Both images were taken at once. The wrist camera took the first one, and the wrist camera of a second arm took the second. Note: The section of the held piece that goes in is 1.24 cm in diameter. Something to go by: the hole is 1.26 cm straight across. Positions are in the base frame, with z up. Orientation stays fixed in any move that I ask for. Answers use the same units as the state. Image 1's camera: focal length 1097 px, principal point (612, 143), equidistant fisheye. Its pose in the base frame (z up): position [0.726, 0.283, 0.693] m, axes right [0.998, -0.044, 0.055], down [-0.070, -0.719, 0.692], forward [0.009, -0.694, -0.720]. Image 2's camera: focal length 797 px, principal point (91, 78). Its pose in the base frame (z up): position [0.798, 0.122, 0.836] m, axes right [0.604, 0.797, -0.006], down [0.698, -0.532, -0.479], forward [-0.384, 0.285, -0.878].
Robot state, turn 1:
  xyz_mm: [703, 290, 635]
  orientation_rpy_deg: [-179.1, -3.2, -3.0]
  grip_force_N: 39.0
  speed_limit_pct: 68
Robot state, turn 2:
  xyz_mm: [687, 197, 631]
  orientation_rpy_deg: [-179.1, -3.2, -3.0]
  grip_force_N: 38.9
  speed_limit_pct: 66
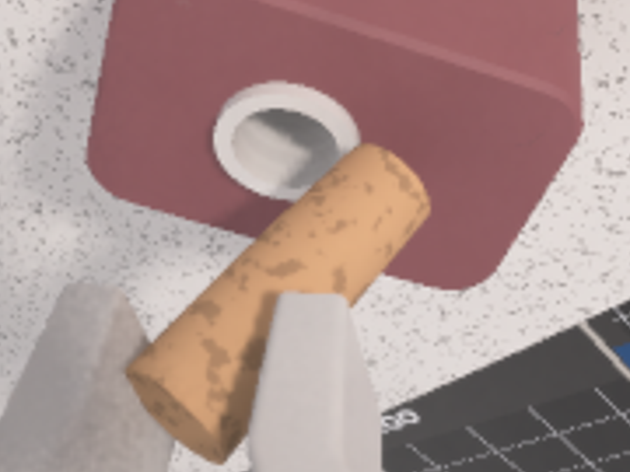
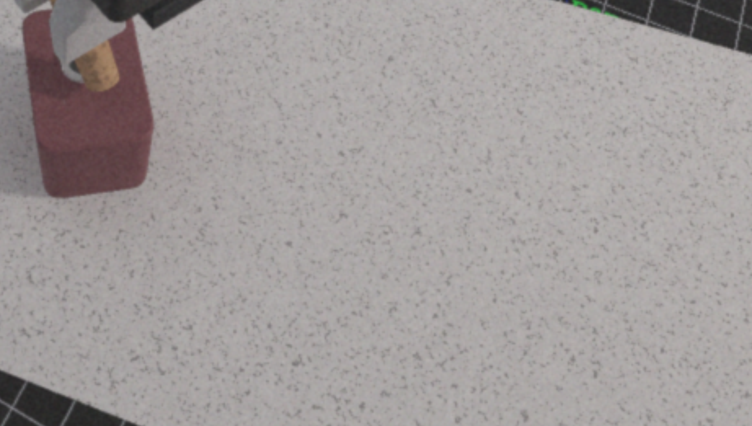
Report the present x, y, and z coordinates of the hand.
[687, 197, 631]
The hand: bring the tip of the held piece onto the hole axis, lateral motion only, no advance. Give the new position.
[675, 199, 631]
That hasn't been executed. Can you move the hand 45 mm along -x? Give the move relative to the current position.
[-45, 0, 0]
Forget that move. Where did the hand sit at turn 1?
[703, 290, 635]
